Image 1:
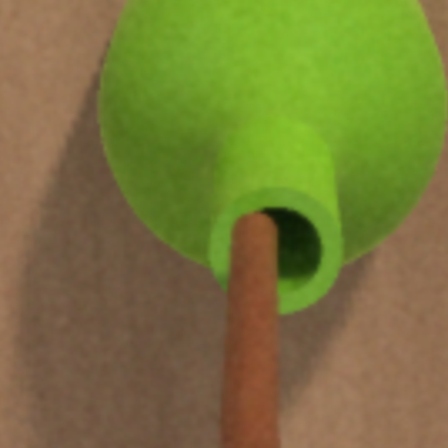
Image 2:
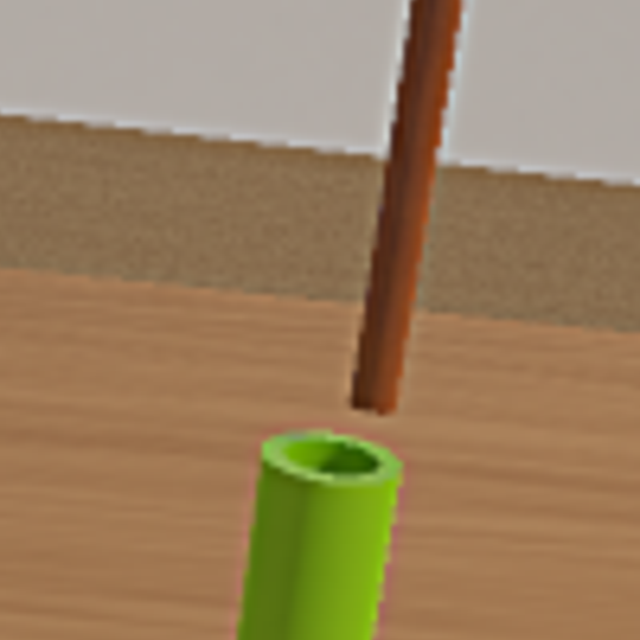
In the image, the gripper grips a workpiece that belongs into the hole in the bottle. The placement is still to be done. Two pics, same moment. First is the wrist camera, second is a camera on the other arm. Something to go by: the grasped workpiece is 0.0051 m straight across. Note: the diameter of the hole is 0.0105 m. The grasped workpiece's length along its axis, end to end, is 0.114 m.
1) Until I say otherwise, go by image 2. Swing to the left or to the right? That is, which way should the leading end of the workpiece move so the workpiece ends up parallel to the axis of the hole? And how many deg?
0°
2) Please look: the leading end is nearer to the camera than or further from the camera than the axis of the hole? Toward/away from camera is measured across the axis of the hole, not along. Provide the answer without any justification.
Further
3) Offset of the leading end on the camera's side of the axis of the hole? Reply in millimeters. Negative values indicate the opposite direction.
-2.8
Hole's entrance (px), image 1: (275, 250)
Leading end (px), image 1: (254, 234)
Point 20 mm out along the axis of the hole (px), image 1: (277, 312)
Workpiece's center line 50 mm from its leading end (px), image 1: (249, 415)
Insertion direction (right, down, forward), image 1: [0.03, -0.24, 0.97]
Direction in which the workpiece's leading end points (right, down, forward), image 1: [0.03, -0.24, 0.97]
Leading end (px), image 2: (372, 406)
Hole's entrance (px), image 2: (331, 457)
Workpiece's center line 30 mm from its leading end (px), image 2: (418, 122)
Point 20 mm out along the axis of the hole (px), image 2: (359, 274)
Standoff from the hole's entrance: 5.4 mm
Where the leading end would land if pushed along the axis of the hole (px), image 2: (365, 453)
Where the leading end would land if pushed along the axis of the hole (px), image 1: (254, 219)
